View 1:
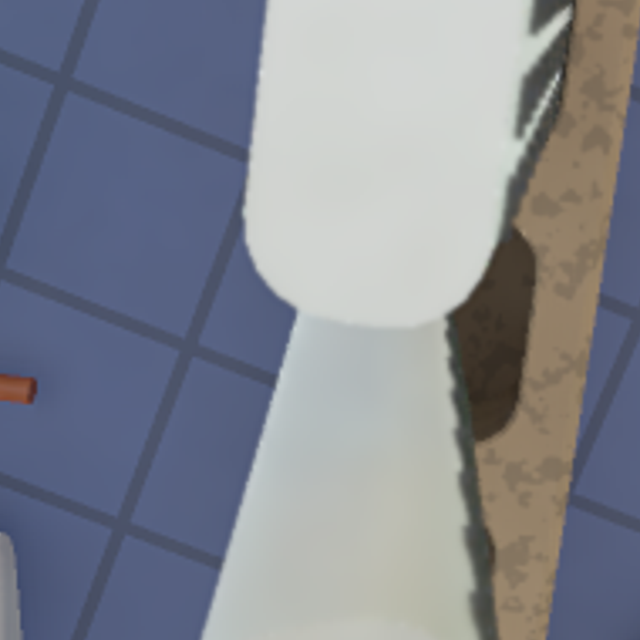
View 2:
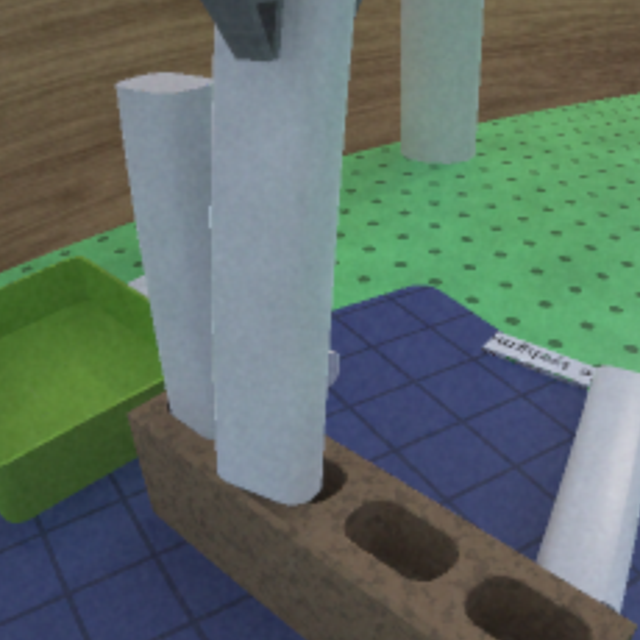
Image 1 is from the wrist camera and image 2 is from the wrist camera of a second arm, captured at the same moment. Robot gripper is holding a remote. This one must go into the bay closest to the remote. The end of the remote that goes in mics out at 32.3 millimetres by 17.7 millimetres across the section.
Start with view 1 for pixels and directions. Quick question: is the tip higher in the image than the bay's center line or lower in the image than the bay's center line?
higher
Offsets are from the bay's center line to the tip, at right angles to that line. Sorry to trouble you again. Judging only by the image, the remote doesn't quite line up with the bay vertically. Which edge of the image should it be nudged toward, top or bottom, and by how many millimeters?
Bottom, 2 mm
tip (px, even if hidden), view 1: [388, 323]
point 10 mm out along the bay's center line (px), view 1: [451, 347]
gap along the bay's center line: 3 mm
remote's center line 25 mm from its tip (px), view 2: [269, 405]
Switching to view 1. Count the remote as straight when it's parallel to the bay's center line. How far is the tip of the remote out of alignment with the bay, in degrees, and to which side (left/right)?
7 degrees, left
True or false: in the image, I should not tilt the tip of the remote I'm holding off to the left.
True
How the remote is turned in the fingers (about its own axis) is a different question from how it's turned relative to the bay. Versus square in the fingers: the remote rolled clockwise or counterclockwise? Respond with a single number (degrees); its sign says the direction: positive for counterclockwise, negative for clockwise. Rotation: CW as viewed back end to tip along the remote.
8
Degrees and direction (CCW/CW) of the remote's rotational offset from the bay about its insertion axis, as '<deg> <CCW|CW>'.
17 CCW
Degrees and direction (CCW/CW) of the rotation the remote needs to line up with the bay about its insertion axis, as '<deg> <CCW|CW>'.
17 CW
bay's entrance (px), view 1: [459, 330]
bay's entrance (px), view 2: [294, 467]
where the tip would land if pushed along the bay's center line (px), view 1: [390, 319]
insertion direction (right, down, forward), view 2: [-0.01, 0.74, 0.67]
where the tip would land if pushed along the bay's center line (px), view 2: [269, 483]
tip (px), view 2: [269, 476]
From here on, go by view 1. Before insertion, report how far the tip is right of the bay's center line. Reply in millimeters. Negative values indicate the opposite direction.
-10
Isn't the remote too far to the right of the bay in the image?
No
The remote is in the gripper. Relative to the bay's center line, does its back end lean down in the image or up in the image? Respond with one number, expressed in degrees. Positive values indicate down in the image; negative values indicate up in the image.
1
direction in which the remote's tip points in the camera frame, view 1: [-0.13, -0.19, 0.97]
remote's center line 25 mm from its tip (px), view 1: [385, 369]
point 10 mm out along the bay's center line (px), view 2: [291, 442]
